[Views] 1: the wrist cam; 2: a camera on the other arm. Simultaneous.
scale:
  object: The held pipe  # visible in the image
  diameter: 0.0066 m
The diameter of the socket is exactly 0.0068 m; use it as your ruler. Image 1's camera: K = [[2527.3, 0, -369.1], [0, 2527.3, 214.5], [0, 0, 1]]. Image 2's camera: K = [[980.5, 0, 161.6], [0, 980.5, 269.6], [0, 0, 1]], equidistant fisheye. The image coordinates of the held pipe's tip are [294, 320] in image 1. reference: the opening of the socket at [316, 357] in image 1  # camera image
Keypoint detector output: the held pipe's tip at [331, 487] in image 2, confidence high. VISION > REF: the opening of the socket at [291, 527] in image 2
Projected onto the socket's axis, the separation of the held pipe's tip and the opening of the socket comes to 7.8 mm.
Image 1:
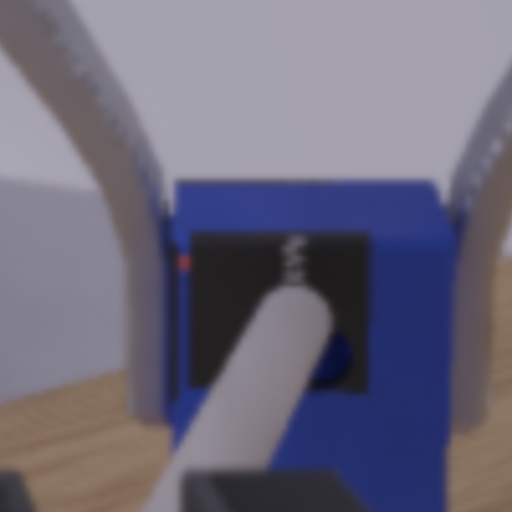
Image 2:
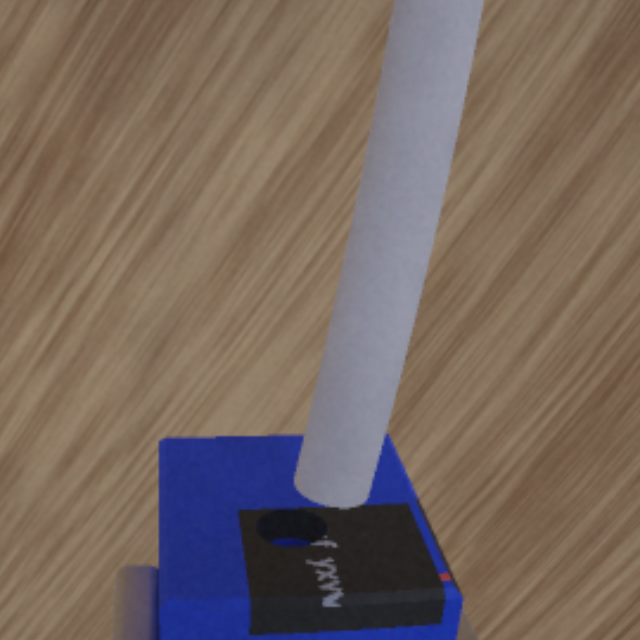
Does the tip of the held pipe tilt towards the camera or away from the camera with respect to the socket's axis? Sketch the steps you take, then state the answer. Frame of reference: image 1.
Tip at [294, 320]
30 mm back along its center line: [243, 418]
If it were straight, that would be at [304, 427]
The difference has a component of 11.8 px towards the camera
At about 11.55 px/mm, that's 11.8 / 11.55 = 1.0 mm
Its tail end leans asin(1.0 / 30) = 2° that way, so its tip points away from the camera
So: Away
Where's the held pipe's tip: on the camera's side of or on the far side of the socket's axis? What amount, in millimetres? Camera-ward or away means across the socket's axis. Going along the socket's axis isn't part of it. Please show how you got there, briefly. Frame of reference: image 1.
Image 1: tip at [294, 320], socket at [316, 357]
Image 2: tip at [331, 487], socket at [291, 527]
Let g be the gap along the axis, d the offset away from image 1's camera, and s the offset to the right in image 1
s ≈ -1.7 mm
In image 1 it looks -3.6 mm out along the axis: 0.31 g + 0.95 d + 0.01 s = -3.6
In image 2 it looks 3.6 mm out along the axis: 0.84 g + 0.52 d - 0.14 s = 3.6
Solving: g = 7.9 mm, d = -6.4 mm
So: Camera's side, 6.4 mm
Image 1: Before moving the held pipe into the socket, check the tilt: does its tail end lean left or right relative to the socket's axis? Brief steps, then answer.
Tip at [294, 320]
30 mm back along its center line: [243, 418]
If it were straight, that would be at [304, 427]
The difference has a component of 59.3 px left
At about 12.52 px/mm, that's 59.3 / 12.52 = 4.7 mm
Its tail end leans asin(4.7 / 30) = 9° that way, so its tip points right
So: Left
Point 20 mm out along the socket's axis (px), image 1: [324, 426]
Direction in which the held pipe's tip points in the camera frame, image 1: [0.38, -0.23, 0.90]
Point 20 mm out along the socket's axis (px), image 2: [300, 330]
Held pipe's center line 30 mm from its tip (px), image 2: [411, 144]
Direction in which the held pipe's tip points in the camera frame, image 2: [-0.15, 0.94, 0.31]
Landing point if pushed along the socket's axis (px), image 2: [325, 562]
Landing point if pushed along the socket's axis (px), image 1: [292, 297]
